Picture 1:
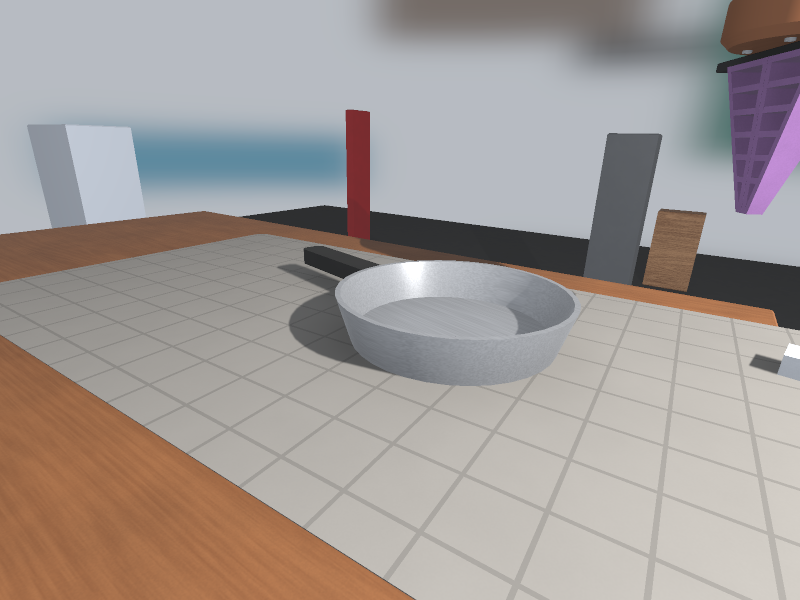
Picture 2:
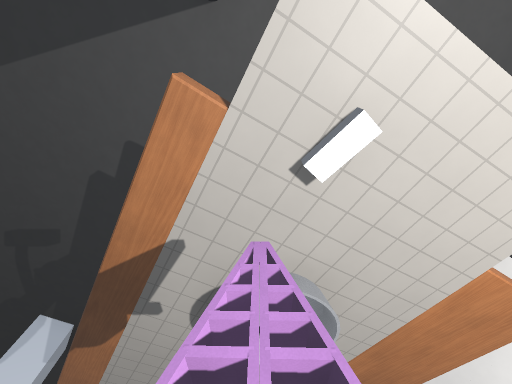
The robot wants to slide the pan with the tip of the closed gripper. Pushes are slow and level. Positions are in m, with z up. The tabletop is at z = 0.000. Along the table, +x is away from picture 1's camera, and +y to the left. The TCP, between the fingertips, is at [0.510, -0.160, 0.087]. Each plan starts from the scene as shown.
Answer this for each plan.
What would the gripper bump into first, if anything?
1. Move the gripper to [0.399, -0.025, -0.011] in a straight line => The table
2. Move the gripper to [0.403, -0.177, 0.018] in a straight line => Nothing
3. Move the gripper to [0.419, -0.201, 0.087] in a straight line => Nothing
